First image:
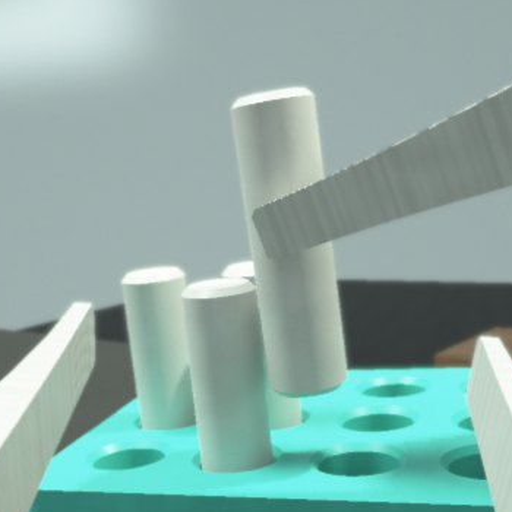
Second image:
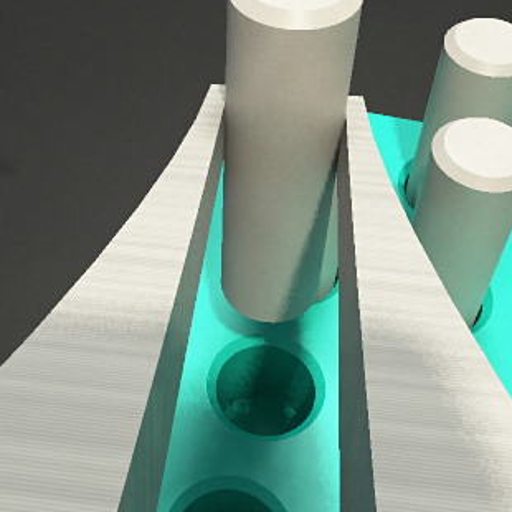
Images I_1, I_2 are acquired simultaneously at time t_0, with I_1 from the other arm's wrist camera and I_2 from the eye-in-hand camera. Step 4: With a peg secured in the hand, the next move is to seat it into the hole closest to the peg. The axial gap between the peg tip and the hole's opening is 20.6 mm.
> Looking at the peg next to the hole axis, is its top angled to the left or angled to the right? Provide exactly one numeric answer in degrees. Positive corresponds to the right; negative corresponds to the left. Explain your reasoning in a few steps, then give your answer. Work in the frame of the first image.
Lower end at (309, 388)
50 mm back along its center line: (284, 197)
If it were straight, that would be at (293, 196)
The difference has a component of 9.1 px to the left
At about 4.03 px/mm, that's 9.1 / 4.03 = 2.3 mm
Its top leans asin(2.3 / 50) = 3° that way, so its lower end points to the right
Answer: -3
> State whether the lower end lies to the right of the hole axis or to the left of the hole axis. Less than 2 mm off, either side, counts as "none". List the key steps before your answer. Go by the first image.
Lower end at (309, 388), hole at (357, 458)
Gap along the axis ≈ 20.6 mm
Pushed straight in, it lands at (316, 461)
Its miss has a component of 41.7 px to the left
Scale that way ≈ 3.74 px/mm
Offset = 41.7 / 3.74 = 11.1 mm
Answer: left
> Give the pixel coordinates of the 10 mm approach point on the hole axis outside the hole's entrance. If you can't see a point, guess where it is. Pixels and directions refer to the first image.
(355, 423)
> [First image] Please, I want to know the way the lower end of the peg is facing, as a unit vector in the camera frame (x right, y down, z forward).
[0.16, 0.96, 0.25]
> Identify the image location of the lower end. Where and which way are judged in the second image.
(269, 287)
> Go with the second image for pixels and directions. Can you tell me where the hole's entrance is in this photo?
(266, 384)
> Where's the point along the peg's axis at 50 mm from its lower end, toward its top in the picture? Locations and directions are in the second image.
(285, 106)
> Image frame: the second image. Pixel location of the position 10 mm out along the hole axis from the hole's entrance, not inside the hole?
(268, 360)
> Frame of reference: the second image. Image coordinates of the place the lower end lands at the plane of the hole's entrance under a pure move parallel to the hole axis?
(264, 340)
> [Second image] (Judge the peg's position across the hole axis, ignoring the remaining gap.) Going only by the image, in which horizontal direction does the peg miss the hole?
Leftward
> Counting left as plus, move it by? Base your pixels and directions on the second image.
-1.3 mm
